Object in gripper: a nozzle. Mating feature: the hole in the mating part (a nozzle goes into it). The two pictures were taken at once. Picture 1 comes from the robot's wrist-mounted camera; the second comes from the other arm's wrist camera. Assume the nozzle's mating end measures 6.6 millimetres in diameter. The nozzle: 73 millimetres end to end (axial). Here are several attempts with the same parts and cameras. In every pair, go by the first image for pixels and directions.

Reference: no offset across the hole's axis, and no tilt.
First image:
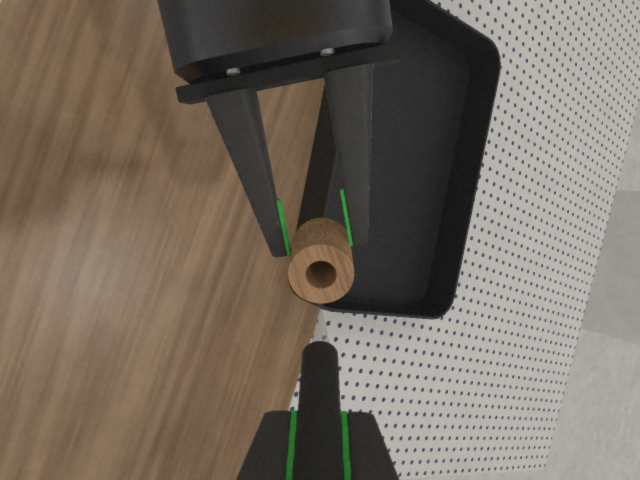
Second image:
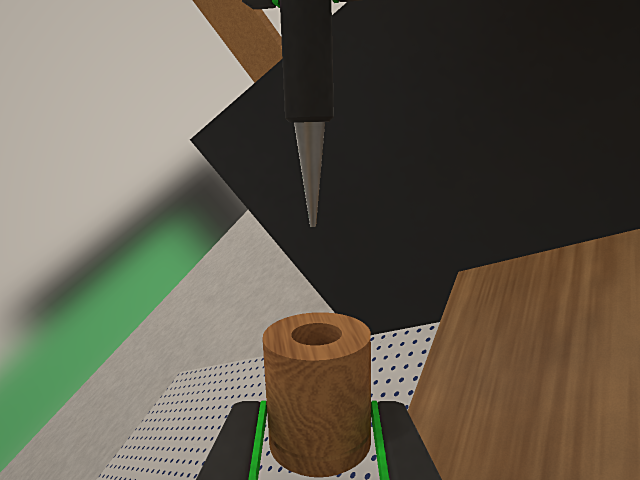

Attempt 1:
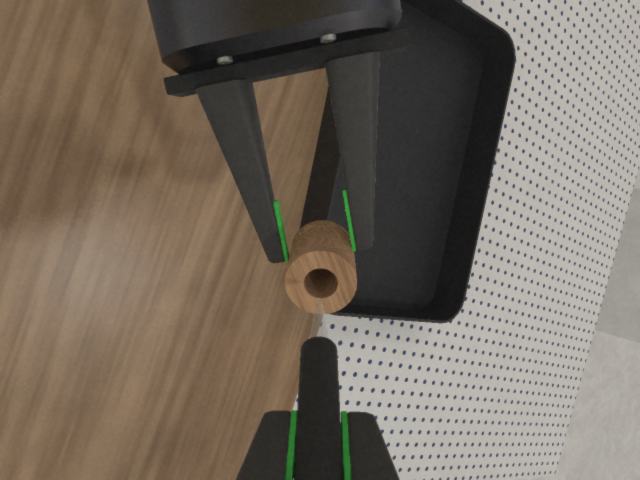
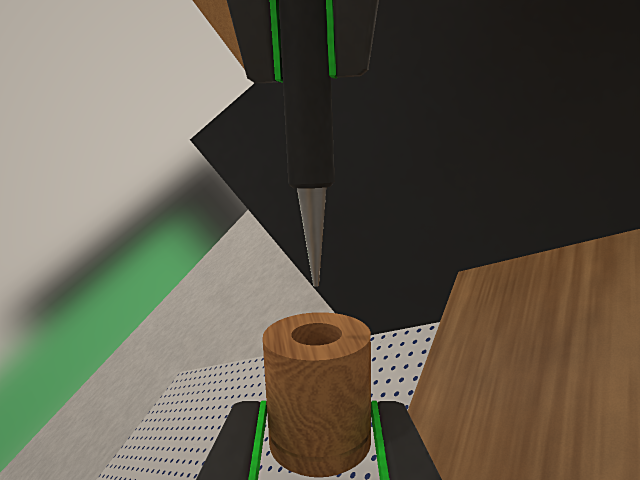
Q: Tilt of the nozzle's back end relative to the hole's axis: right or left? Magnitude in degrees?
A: Right, 2°
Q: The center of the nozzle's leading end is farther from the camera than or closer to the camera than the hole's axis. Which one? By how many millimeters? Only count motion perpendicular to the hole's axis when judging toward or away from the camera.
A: 0.0 mm
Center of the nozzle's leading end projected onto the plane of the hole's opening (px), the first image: [320, 283]
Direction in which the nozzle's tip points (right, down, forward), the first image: [0.00, -0.46, 0.89]

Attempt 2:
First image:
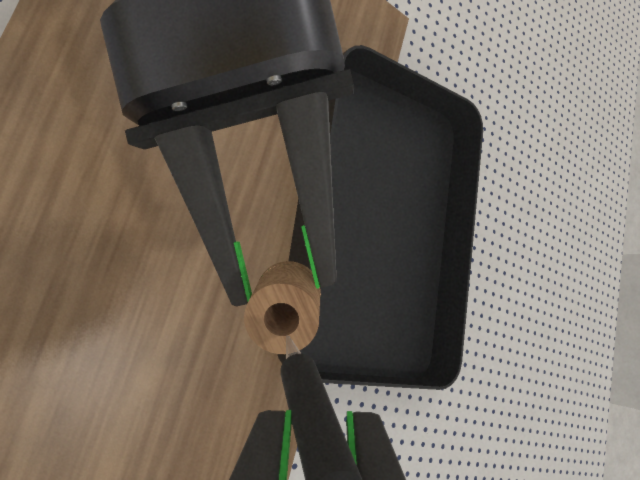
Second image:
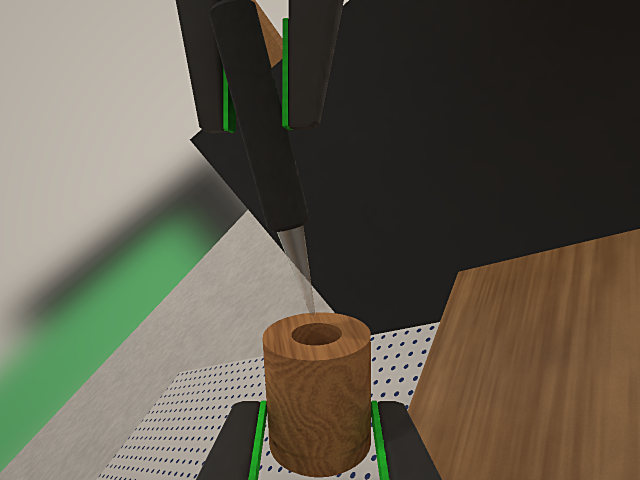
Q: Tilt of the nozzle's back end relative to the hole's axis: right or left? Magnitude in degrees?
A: Right, 12°
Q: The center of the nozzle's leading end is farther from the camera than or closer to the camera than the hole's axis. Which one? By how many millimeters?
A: Farther, 4.6 mm
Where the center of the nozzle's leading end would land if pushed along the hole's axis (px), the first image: [288, 333]
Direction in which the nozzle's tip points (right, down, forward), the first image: [-0.19, -0.19, 0.96]

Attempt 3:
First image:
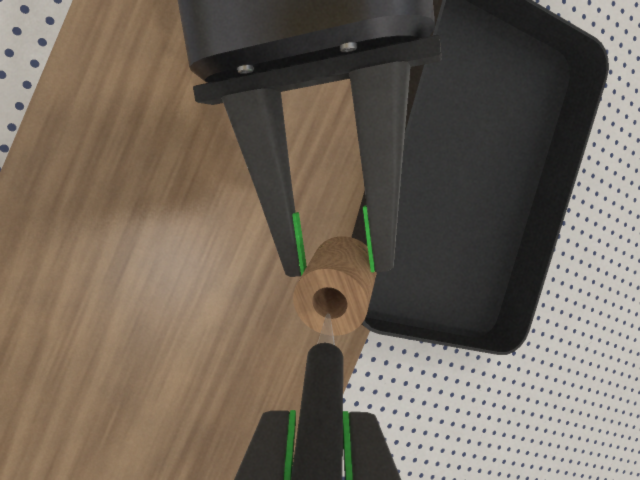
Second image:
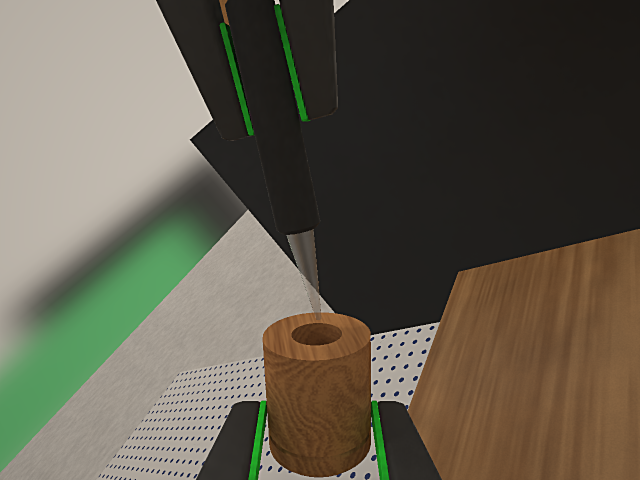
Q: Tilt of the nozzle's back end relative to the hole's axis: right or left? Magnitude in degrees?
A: Right, 9°
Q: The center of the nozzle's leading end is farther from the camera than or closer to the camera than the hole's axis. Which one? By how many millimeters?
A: Farther, 3.1 mm
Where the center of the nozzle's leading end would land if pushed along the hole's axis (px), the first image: [329, 311]
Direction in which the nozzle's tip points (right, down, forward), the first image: [0.06, -0.36, 0.93]

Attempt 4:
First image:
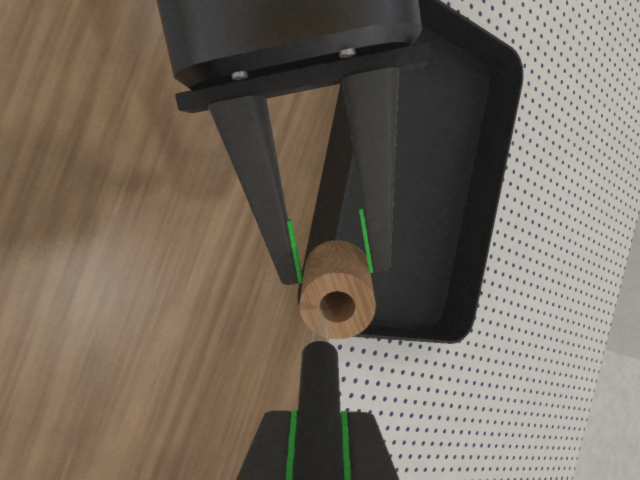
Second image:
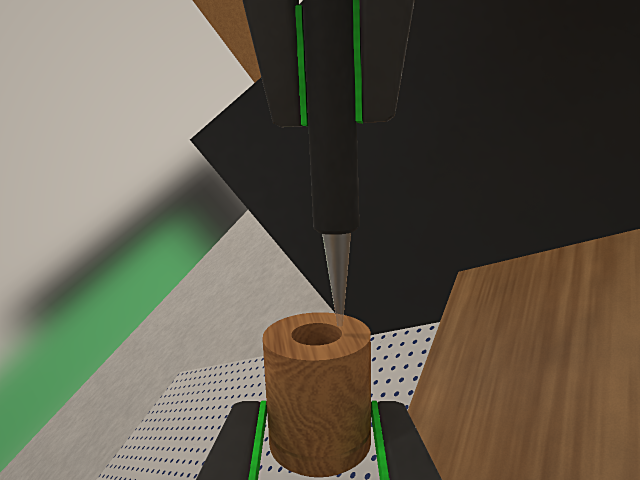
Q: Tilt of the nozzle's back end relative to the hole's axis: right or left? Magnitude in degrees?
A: Right, 1°
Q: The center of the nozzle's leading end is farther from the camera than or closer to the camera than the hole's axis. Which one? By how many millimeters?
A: Farther, 0.4 mm
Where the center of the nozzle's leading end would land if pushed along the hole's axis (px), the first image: [320, 307]
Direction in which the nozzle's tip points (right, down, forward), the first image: [0.01, -0.39, 0.92]
